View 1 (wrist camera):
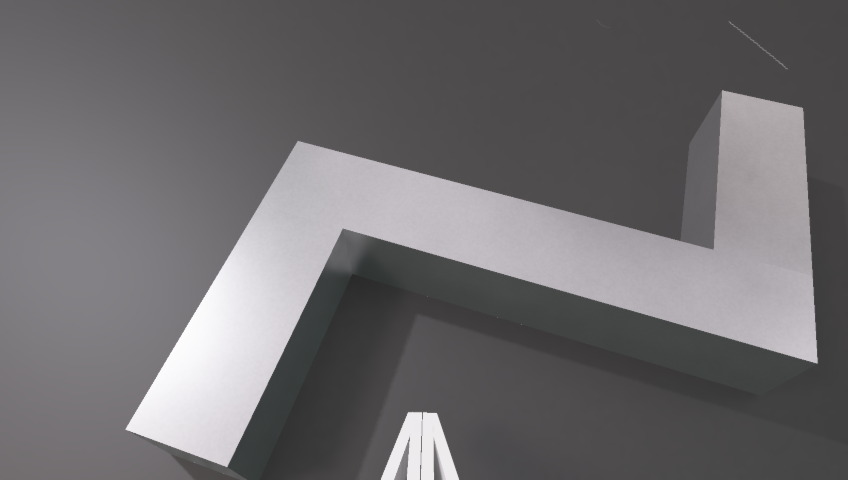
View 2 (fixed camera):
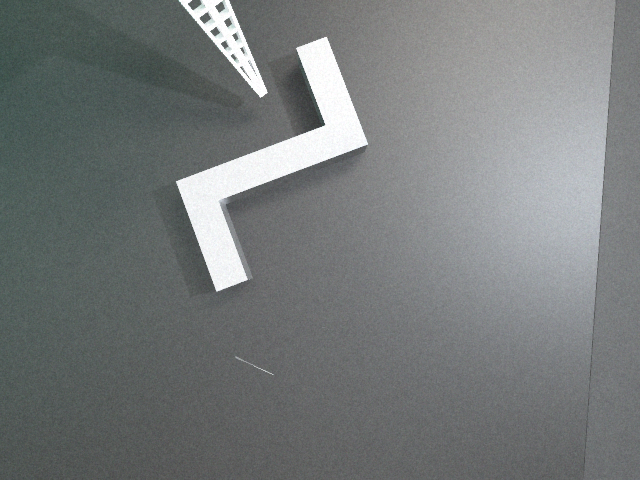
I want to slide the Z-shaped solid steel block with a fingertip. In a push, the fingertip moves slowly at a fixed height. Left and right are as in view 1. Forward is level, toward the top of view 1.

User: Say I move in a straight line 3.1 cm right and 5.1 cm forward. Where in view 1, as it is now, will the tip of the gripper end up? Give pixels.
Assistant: (538, 230)

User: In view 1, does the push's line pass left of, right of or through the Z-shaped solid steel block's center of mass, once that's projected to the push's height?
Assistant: Through it

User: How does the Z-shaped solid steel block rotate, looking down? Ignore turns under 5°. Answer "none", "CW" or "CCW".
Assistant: none
